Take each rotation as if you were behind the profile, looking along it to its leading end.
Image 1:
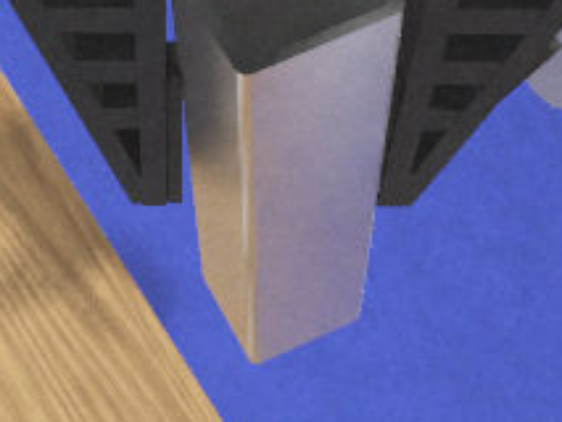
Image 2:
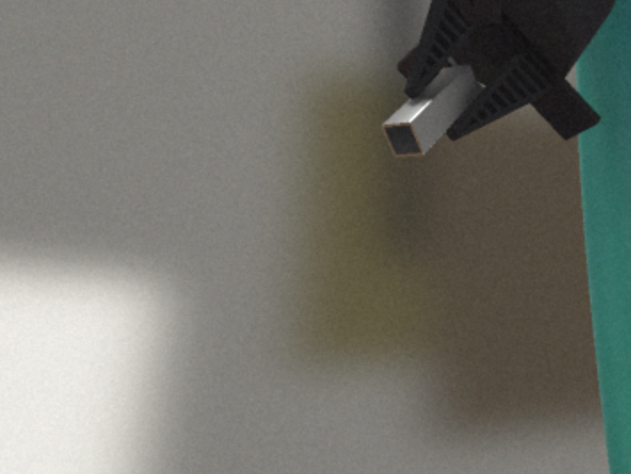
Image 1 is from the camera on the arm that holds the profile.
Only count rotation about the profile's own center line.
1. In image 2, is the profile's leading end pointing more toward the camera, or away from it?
Toward

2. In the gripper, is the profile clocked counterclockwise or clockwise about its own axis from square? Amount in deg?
Counterclockwise, 25°

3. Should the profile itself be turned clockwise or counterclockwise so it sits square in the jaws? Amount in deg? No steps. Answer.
Clockwise, 25°
